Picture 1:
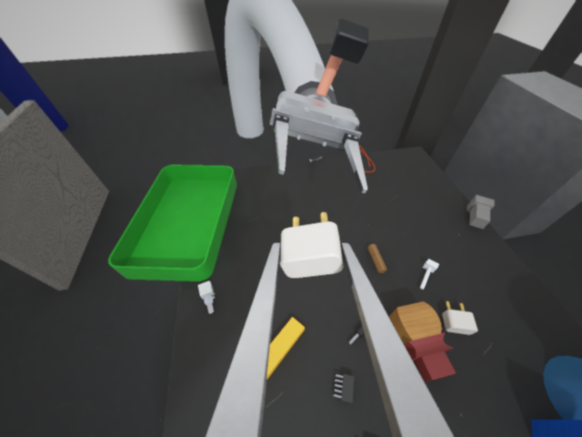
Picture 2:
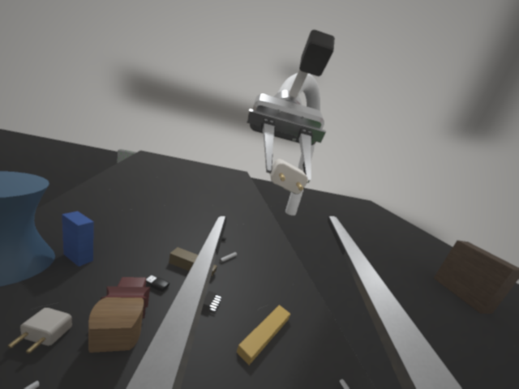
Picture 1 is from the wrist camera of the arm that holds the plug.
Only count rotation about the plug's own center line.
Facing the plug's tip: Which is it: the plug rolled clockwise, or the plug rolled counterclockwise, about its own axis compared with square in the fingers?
clockwise
